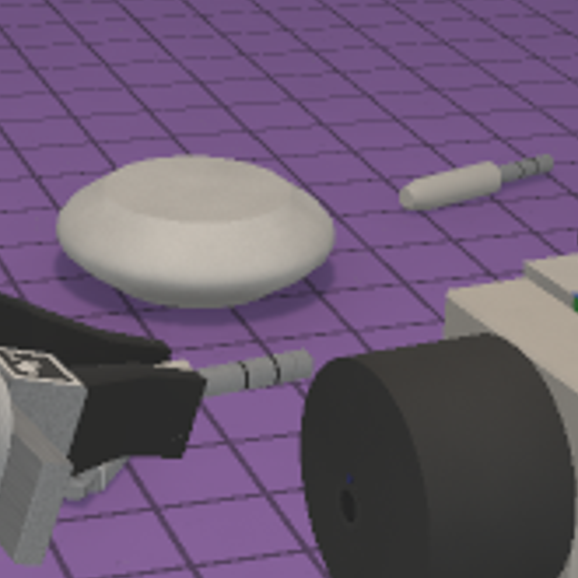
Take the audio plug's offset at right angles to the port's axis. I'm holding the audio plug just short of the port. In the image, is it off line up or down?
up
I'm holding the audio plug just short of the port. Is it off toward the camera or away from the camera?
It's off away from the camera.
